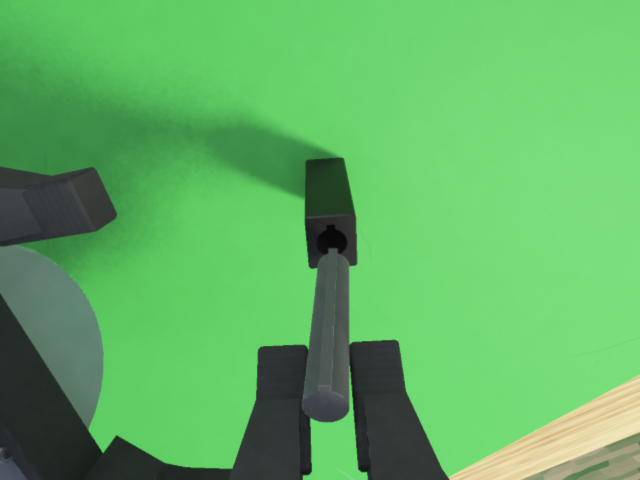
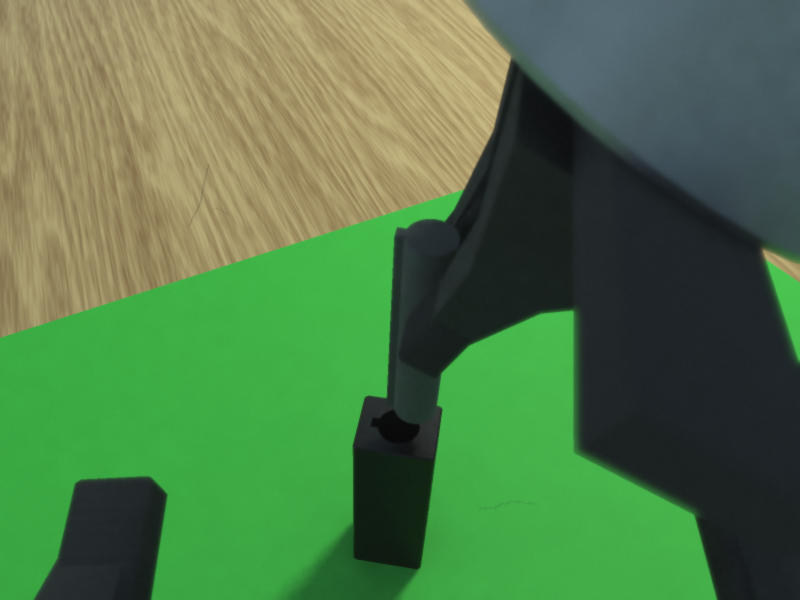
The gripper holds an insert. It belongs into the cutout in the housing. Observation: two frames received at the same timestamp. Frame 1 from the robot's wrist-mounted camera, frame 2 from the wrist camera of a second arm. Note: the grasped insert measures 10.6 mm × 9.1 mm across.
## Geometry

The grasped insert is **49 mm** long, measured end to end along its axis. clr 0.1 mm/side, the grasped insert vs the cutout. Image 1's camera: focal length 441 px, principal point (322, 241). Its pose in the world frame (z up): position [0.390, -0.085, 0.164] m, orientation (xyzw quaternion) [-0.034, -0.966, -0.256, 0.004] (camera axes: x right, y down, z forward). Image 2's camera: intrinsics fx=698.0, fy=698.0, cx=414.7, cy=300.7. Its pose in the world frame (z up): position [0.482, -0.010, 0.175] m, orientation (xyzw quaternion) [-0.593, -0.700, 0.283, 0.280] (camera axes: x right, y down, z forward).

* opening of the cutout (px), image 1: (331, 242)
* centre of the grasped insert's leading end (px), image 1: (333, 266)
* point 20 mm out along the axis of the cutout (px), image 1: (335, 281)
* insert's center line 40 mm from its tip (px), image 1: (327, 372)
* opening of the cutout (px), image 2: (398, 426)
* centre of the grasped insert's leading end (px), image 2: (415, 406)
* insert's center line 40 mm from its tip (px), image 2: (428, 274)
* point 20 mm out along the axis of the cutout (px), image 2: (402, 365)
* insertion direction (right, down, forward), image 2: [-0.06, 0.73, 0.68]
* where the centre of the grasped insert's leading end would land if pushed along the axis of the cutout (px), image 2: (413, 428)
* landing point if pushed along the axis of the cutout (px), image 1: (332, 252)
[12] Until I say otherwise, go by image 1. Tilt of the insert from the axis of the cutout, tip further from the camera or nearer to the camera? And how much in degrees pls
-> nearer, 0.5 degrees
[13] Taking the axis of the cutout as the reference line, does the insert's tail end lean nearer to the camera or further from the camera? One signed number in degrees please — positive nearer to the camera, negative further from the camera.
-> -0.5
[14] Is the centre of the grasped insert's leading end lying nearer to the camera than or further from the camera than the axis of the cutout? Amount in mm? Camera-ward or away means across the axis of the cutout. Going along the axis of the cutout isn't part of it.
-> further, 3.2 mm
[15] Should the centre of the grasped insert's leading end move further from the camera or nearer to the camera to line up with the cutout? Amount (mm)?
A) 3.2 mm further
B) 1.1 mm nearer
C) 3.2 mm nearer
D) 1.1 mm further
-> C
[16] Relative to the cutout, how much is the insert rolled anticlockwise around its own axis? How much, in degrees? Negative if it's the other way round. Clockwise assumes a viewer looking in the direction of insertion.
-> -1.3
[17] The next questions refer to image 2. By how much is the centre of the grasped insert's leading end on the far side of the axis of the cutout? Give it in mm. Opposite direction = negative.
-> -0.3
